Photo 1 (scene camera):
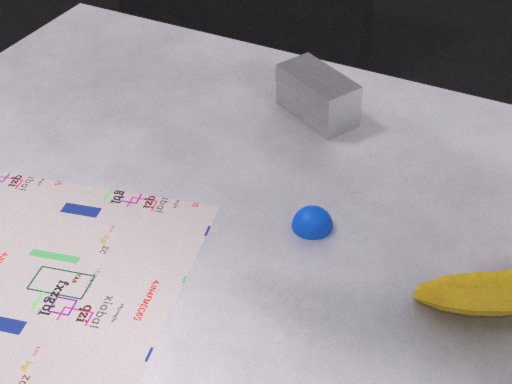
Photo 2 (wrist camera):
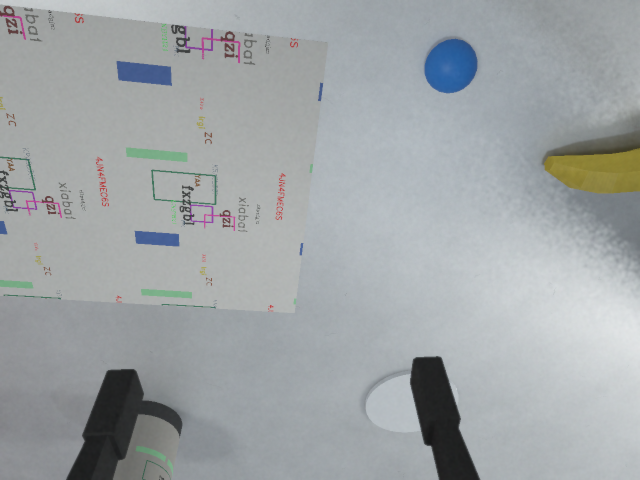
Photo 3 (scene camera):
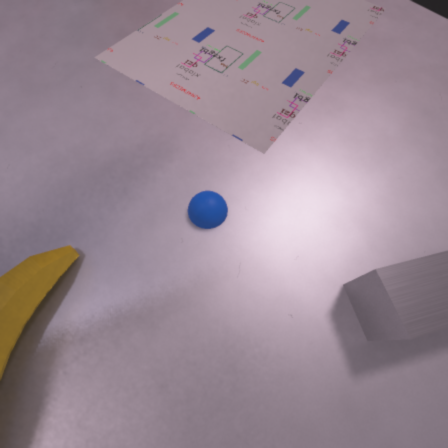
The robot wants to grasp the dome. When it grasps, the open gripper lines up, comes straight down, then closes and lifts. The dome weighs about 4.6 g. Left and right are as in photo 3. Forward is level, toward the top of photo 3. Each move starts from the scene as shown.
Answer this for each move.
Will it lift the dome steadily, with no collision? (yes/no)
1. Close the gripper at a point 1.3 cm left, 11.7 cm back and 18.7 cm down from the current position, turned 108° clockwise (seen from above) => no
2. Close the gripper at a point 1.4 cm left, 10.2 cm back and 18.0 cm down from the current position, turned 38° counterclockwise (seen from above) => no
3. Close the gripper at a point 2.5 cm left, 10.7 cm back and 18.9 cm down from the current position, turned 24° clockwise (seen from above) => no
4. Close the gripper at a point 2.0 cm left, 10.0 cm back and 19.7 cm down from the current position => yes
